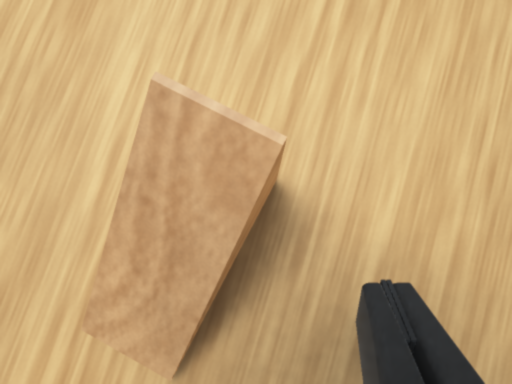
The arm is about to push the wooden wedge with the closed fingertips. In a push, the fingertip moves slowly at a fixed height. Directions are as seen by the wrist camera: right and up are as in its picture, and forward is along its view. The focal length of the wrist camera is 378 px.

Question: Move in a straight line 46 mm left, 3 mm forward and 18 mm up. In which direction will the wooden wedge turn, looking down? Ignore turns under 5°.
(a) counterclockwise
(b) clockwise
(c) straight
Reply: c
